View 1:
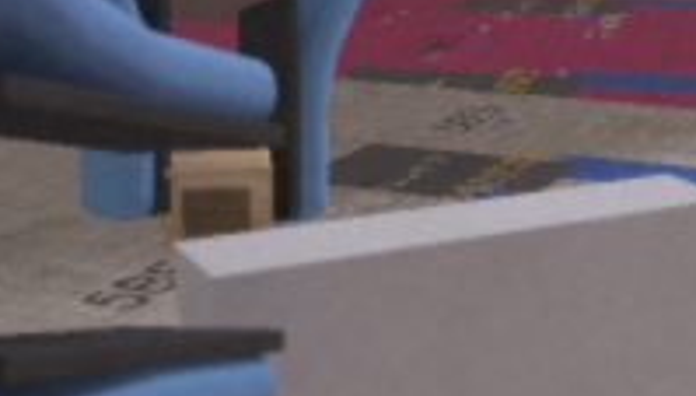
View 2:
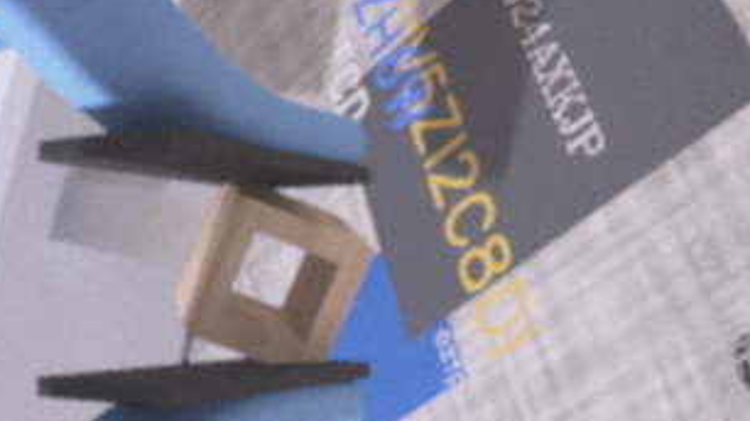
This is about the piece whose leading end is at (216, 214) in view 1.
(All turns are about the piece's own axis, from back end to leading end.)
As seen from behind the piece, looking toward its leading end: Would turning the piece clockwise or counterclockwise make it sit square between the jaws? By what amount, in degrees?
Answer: 20 deg counterclockwise
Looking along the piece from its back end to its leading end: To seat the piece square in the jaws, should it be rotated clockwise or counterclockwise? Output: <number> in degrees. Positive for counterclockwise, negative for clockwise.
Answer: 20
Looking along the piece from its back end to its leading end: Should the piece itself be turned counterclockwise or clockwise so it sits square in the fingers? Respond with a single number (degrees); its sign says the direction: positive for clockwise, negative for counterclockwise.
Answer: -20
